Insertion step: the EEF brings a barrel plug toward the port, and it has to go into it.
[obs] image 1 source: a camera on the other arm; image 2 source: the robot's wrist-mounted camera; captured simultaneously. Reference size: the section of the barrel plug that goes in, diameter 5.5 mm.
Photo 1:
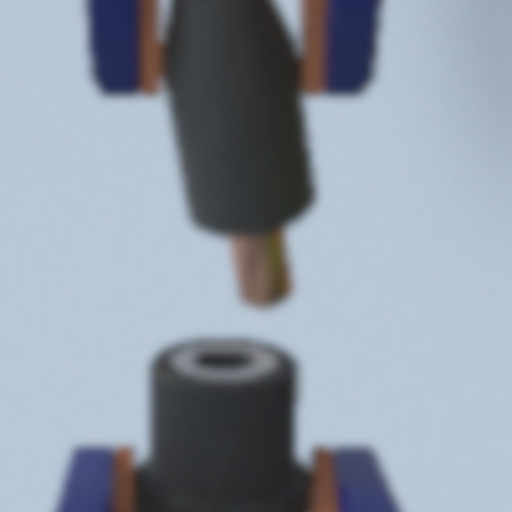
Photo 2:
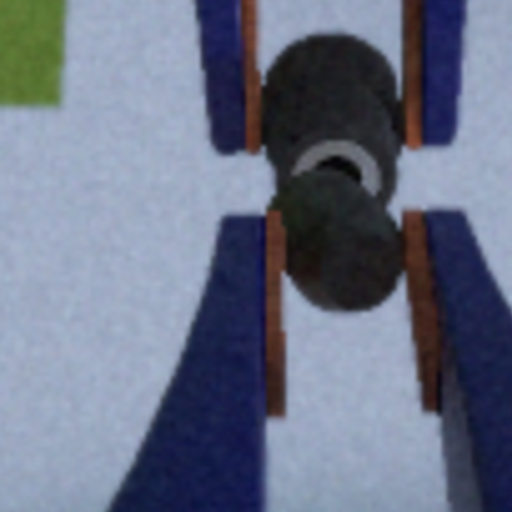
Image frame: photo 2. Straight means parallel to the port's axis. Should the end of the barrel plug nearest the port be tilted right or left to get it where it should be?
right
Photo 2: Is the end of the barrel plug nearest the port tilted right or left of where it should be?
left
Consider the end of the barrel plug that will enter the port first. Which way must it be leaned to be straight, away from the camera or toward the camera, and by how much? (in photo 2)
Toward the camera, 15°
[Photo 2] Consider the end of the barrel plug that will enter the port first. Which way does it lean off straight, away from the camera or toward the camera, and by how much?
Away from the camera, 15°
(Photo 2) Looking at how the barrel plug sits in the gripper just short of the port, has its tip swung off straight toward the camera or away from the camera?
Its tip has swung 15° away from the camera.
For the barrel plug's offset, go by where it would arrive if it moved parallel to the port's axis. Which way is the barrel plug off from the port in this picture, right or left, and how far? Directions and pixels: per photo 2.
Left, 4.1 mm
